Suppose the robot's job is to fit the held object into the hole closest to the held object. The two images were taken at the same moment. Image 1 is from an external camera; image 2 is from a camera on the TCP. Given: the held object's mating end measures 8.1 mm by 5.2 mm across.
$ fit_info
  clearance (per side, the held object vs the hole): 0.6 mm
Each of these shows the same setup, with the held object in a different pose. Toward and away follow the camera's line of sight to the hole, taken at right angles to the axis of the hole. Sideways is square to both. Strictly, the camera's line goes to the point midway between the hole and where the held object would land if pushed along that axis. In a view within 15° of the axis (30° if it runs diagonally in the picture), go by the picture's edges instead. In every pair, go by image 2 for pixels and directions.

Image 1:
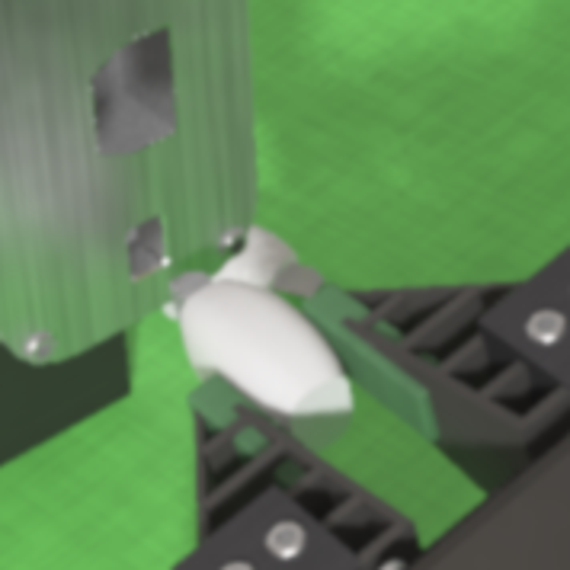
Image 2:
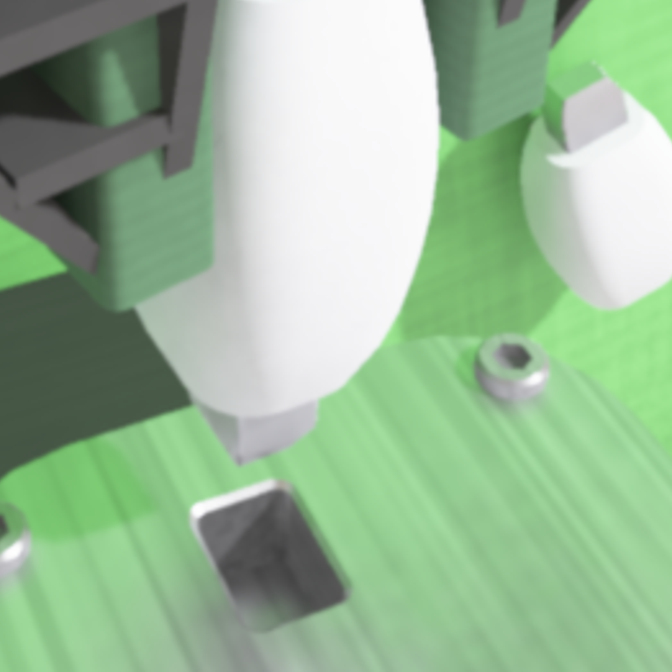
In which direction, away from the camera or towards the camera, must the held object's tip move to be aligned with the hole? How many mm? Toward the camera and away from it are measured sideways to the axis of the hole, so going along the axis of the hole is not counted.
Towards, 3 mm
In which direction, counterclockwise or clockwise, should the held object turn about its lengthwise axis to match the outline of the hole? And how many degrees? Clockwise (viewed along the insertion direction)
Clockwise, 5°
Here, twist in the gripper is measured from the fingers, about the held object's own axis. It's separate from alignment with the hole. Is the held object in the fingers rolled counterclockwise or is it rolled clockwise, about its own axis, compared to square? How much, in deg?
Clockwise, 8°
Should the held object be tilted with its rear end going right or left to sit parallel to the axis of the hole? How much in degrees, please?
Left, 3°
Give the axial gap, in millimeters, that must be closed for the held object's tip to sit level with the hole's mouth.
8 mm

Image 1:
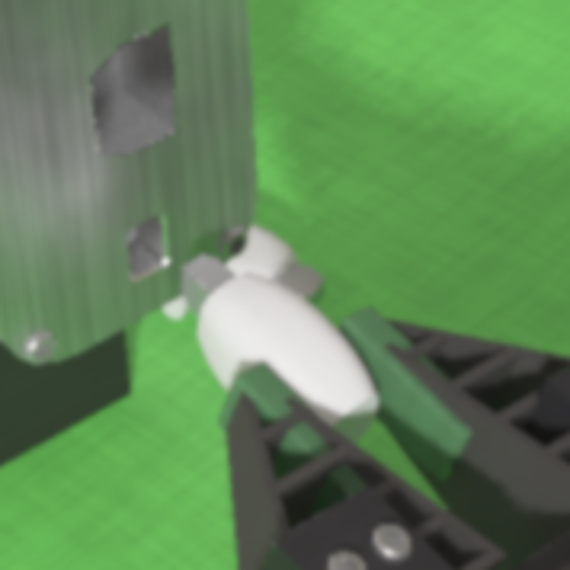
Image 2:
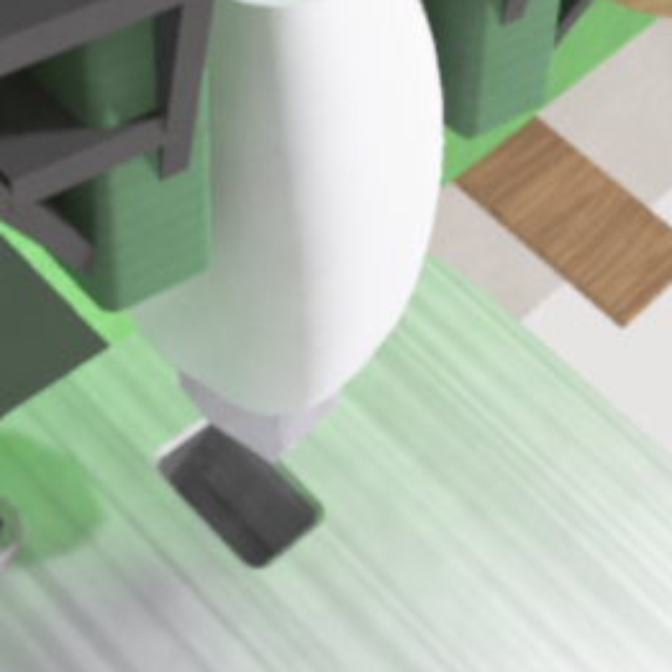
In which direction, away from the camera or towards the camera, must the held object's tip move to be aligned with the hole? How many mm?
Away, 1 mm
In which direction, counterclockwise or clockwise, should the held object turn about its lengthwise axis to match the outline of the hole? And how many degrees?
Clockwise, 3°
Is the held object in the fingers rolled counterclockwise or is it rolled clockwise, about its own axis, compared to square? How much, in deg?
Counterclockwise, 13°
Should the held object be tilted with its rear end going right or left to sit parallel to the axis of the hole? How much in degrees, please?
Right, 16°
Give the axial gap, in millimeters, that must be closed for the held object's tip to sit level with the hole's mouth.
9 mm
